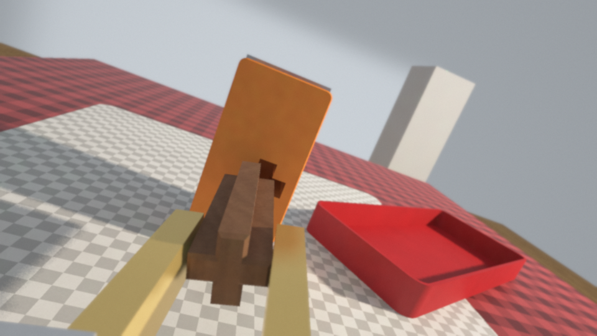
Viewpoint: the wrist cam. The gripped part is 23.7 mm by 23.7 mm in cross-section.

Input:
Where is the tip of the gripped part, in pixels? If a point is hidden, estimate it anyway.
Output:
(248, 184)
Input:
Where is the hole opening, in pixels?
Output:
(260, 182)
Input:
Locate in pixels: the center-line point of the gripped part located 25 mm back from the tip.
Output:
(244, 204)
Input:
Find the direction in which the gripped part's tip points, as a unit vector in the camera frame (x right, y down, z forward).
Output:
[-0.07, -0.29, 0.95]
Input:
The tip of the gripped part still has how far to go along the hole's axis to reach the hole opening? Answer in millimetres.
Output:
9 mm
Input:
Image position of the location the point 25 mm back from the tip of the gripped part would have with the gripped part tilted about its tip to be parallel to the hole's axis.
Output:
(242, 203)
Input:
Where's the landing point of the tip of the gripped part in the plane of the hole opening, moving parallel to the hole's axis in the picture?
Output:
(250, 179)
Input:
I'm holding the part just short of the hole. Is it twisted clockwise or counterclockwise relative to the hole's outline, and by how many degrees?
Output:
Counterclockwise, 12.2 degrees.
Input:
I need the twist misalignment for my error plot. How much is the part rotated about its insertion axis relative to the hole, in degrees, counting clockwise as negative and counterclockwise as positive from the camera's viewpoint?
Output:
12.2°
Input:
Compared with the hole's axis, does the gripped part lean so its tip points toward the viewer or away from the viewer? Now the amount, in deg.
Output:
toward, 0.7°
